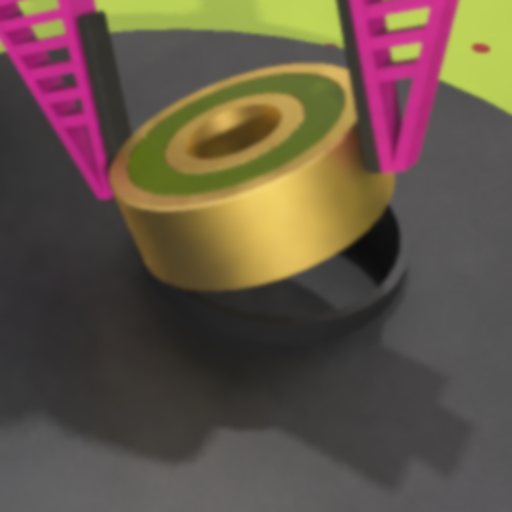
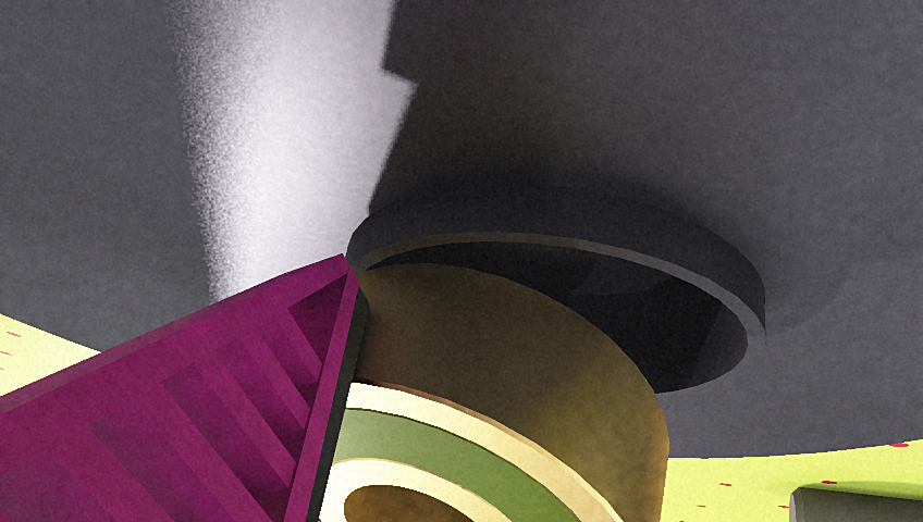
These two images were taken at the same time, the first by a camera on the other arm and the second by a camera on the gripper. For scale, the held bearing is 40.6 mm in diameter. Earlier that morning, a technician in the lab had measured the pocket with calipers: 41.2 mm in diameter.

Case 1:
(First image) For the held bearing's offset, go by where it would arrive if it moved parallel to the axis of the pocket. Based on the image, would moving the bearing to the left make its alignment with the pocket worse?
Yes

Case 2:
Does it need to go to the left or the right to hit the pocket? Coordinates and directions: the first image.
right

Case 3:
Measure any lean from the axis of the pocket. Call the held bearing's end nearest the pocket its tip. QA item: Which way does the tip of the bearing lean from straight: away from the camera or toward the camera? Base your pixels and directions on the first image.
The tip leans 9° toward the camera.

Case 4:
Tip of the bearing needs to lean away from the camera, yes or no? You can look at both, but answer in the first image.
Yes

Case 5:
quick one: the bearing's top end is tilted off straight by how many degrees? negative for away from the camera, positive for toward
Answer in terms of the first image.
-9°

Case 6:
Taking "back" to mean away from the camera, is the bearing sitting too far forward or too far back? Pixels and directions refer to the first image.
too far forward

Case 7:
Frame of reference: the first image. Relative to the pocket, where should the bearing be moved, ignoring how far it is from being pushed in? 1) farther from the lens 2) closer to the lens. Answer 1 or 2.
1

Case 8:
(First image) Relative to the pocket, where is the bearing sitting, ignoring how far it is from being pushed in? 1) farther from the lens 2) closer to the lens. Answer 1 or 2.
2

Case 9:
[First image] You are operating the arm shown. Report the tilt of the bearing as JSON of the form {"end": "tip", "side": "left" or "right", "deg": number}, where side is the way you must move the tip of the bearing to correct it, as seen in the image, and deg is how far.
{"end": "tip", "side": "left", "deg": 24}
